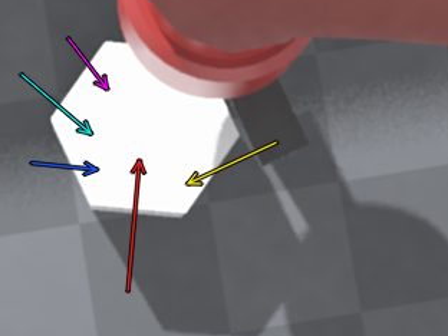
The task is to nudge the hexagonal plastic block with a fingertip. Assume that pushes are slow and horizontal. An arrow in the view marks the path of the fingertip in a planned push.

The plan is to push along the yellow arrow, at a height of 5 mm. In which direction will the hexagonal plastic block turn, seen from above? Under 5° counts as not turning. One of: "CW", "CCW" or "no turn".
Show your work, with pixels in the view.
The push goes from [276, 142] to [188, 183].
In the view, it goes mostly left.
The center of mass is at [144, 131]. Projected to the push's height, it's at [143, 135].
The push's line passes below the center of mass.
Pushing left, below the center of mass, turns it clockwise.
Answer: CW
